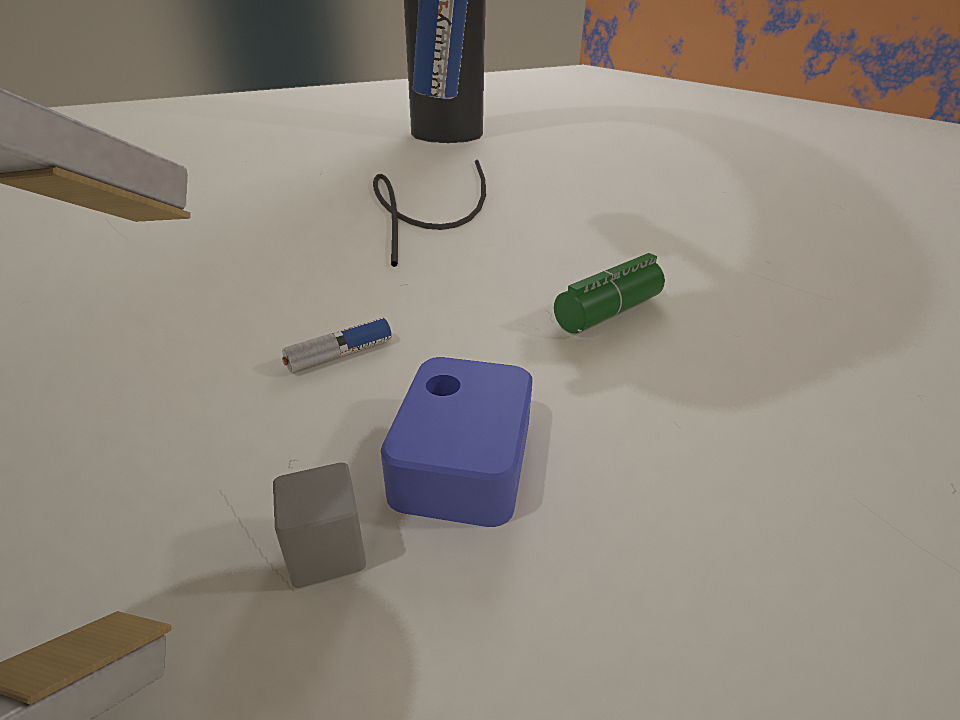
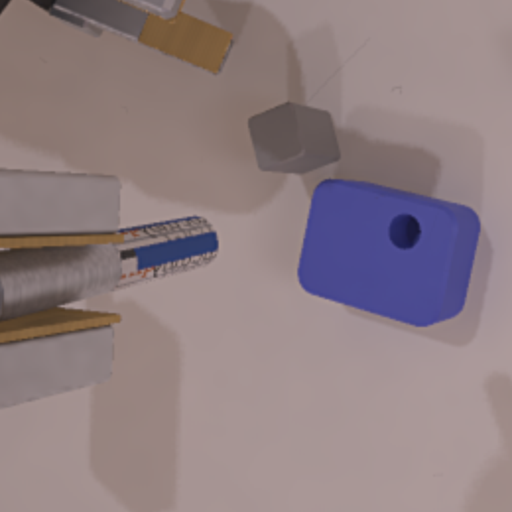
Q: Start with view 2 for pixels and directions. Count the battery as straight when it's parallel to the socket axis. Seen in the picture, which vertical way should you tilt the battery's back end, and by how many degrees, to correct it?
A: Up, 7°

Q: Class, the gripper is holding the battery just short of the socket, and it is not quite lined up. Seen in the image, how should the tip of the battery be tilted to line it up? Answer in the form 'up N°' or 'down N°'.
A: down 7°

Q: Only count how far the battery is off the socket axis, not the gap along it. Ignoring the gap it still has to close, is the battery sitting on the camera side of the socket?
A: No

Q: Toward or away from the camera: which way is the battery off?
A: Away from the camera
